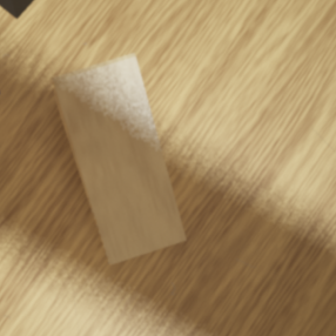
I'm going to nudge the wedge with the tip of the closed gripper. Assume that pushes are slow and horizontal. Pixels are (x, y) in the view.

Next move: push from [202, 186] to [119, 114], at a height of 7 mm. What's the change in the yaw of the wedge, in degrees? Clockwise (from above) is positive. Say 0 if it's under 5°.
-12
